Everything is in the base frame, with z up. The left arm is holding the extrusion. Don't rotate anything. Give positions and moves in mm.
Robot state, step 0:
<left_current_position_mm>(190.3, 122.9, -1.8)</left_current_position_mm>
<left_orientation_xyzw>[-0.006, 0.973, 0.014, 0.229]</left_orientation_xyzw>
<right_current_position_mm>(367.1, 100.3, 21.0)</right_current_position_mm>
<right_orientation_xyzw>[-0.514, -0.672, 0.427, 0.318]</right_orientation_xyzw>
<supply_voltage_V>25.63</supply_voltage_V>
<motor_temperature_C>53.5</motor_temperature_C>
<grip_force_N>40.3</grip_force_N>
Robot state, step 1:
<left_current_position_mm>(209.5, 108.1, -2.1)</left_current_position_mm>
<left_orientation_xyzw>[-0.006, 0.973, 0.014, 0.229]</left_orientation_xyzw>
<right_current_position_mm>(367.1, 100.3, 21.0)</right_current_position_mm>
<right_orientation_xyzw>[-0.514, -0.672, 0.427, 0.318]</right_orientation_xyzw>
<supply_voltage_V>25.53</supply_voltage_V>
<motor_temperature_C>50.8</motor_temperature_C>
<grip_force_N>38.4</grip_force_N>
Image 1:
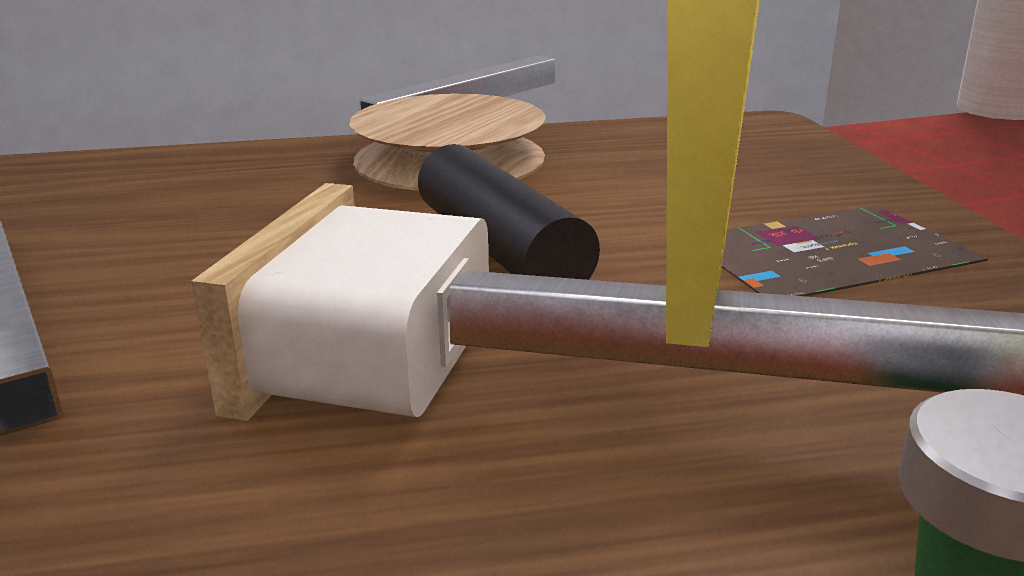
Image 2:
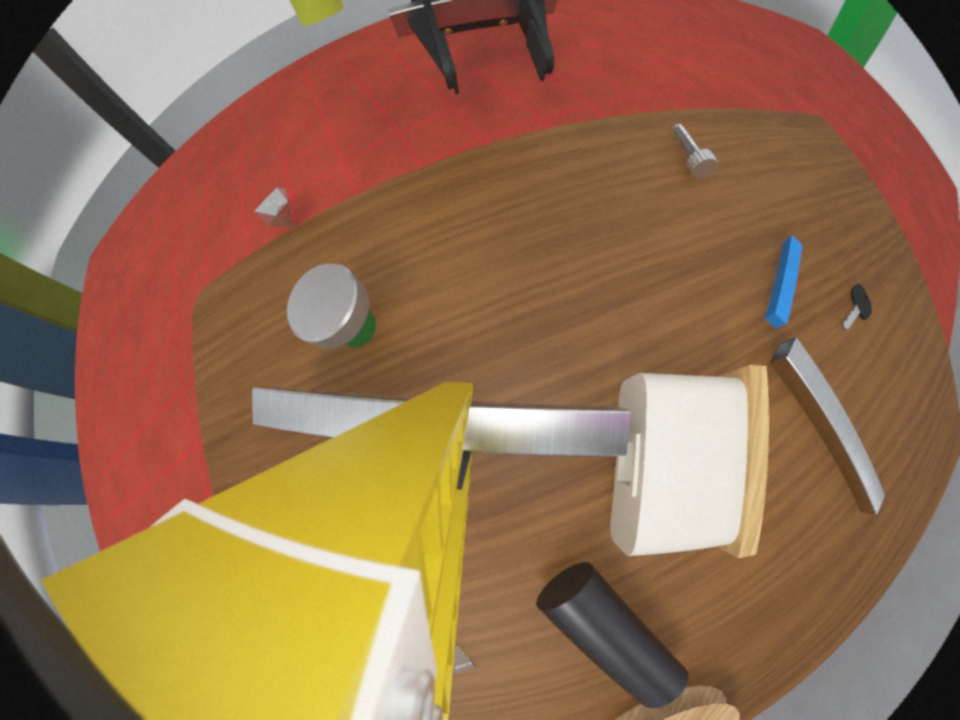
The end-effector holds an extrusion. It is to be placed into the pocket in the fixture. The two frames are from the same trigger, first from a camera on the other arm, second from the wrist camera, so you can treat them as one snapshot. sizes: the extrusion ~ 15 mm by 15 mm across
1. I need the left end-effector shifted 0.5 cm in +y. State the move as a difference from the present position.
(0.0, 5.0, 0.0)

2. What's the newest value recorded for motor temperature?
50.8 C
